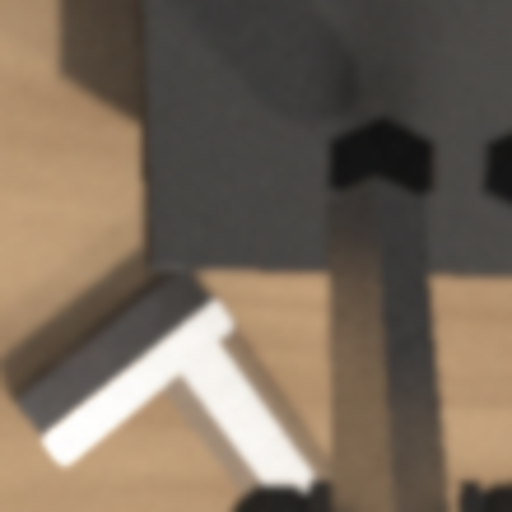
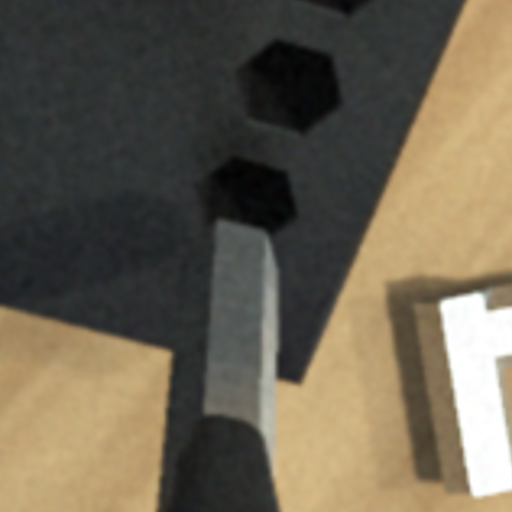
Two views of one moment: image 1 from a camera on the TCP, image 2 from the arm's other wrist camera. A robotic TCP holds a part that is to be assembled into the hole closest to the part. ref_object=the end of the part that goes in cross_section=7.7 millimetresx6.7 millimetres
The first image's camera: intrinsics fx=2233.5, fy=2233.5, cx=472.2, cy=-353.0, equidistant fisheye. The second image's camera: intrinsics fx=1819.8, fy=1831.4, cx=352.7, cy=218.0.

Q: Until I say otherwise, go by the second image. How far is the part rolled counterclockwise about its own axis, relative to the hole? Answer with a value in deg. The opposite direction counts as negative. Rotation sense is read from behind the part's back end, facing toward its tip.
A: 2

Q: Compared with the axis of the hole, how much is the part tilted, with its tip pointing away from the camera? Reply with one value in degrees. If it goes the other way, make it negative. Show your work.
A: If it were straight, the part would be seen about 36° from end-on
It's seen about 34° from end-on
Its back end leans 36 - 34 = 2° closer to the camera, so its tip points farther from the camera
Final answer: 2

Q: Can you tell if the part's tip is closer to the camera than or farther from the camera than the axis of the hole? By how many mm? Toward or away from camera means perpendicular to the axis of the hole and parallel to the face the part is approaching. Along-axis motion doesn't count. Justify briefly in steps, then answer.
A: The second image: tip at (229, 256), hole at (244, 202)
The first image: tip at (375, 218), hole at (381, 167)
Let g be the gap along the axis, d the offset away from the second image's camera, and s the offset to the right in the second image
s ≈ -0.9 mm
In the second image it looks 4.3 mm out along the axis: 0.56 g + 0.83 d = 4.3
In the first image it looks -0.4 mm across the axis (right is positive): -0.97 d + 0.22 s = -0.4
Solving: g = 7.4 mm, d = 0.2 mm
Final answer: farther, 0.2 mm
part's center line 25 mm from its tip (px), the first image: (388, 463)
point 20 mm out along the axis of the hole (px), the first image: (380, 344)
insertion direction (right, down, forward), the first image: [-0.03, -0.37, 0.93]
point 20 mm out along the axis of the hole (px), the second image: (234, 358)
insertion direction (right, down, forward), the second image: [-0.01, -0.57, 0.82]
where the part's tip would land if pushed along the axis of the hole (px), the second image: (233, 204)
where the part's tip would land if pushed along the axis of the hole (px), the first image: (375, 158)

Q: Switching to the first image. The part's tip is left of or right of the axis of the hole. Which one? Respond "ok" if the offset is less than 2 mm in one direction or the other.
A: ok
